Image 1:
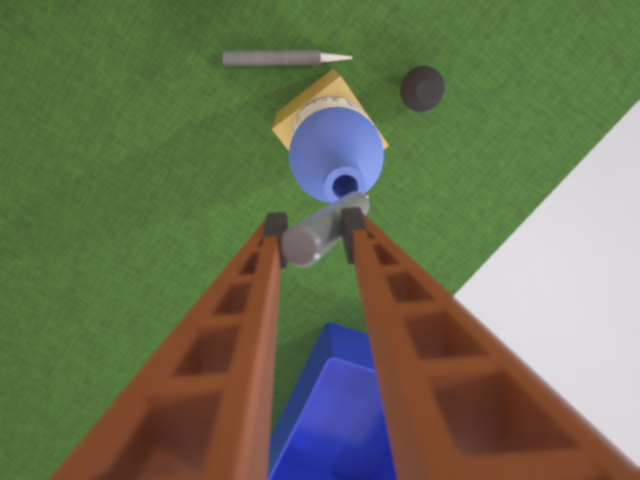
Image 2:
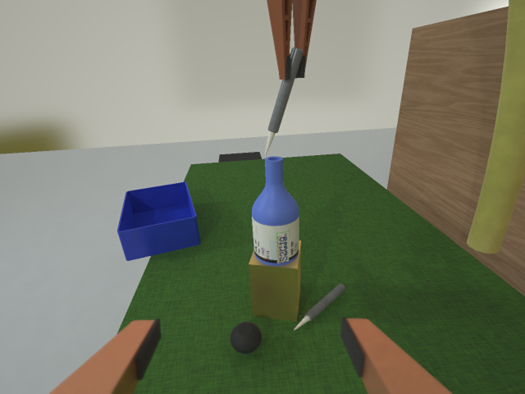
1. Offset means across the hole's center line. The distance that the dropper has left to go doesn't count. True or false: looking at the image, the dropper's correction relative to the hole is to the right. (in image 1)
False
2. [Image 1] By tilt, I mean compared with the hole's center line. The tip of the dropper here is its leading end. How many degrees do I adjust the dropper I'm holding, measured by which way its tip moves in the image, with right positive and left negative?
-12°
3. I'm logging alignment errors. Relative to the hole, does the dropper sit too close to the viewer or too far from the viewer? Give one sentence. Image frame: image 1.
It sits too far from the viewer.
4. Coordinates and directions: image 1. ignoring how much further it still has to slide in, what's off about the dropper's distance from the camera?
it's too far
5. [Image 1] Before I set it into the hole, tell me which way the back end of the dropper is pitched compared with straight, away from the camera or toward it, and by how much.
Toward the camera by 15°
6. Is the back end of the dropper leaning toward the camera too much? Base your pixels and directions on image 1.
Yes
